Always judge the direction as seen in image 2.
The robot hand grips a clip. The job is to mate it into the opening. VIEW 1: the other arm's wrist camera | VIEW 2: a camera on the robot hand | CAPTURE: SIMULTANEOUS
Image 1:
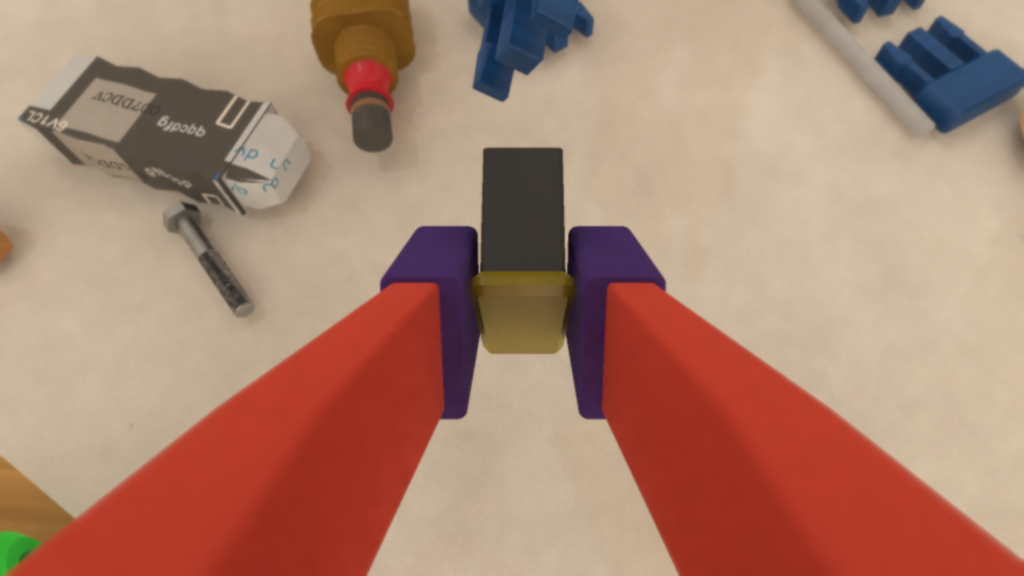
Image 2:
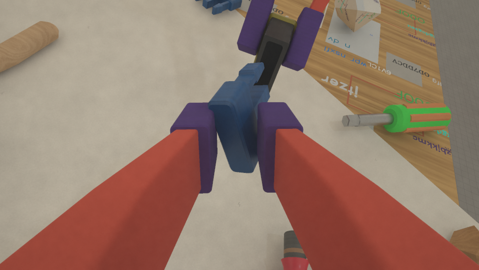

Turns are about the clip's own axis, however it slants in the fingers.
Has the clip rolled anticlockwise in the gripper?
yes
